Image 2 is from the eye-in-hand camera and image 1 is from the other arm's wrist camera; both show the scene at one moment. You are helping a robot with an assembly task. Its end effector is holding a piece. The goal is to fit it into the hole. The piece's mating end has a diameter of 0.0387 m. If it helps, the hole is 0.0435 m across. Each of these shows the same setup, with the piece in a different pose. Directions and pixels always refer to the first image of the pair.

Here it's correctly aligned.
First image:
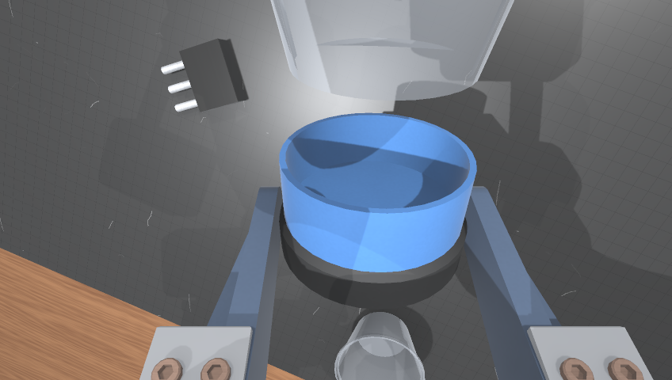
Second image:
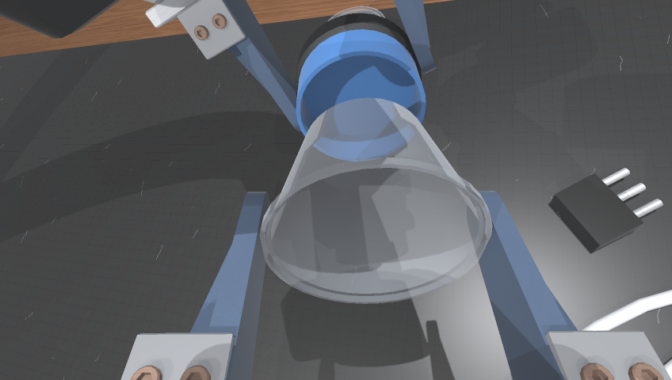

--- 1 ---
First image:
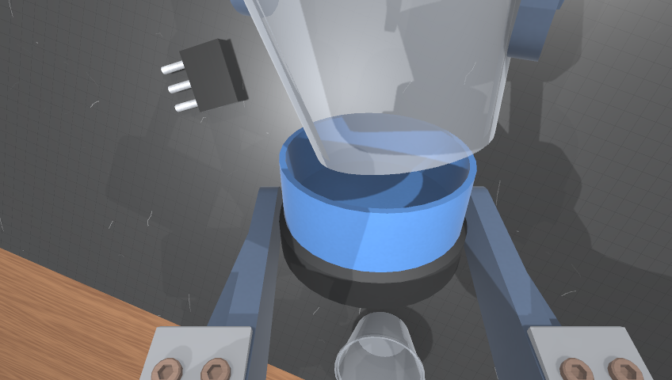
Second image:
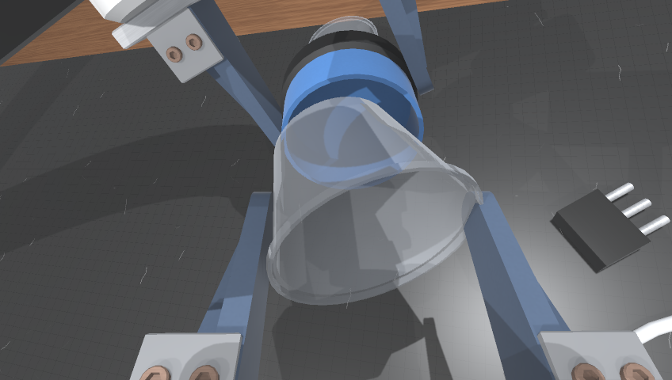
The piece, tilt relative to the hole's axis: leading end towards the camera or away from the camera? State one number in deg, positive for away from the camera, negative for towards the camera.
-9.1
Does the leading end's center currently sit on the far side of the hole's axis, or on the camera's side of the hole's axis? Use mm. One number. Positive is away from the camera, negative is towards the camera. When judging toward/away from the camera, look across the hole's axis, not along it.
-2.5
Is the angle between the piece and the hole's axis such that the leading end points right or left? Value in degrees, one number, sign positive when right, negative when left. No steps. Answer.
13.0
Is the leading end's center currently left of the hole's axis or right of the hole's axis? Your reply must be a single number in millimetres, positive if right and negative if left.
5.6
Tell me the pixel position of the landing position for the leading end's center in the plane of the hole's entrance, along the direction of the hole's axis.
(399, 159)

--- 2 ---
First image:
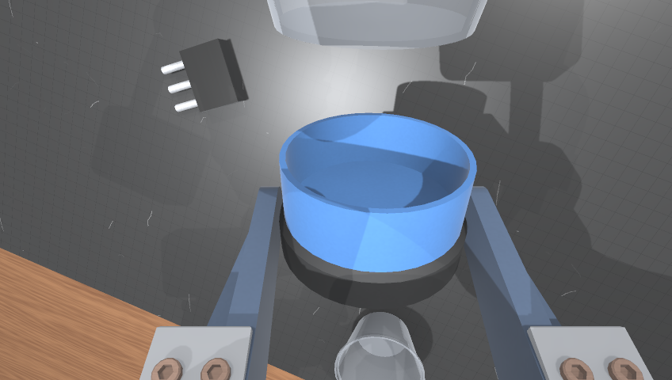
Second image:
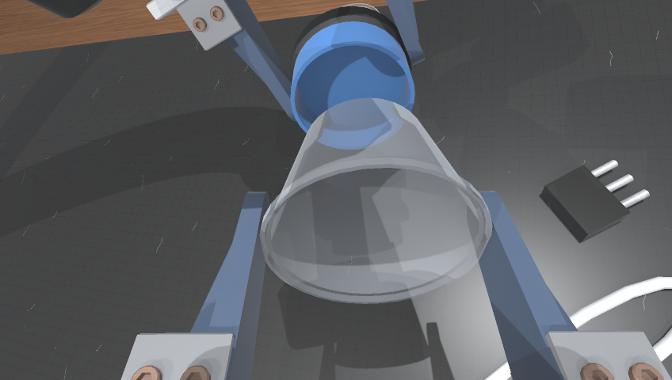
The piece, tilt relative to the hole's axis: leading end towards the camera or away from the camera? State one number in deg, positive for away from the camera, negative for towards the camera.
0.0
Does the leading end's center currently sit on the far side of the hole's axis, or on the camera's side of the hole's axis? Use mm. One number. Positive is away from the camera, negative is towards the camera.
0.6
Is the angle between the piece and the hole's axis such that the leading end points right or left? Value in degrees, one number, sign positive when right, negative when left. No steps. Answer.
0.0
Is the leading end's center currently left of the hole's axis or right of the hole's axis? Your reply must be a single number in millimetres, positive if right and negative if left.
-2.6
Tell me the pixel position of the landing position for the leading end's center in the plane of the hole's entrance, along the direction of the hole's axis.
(365, 150)
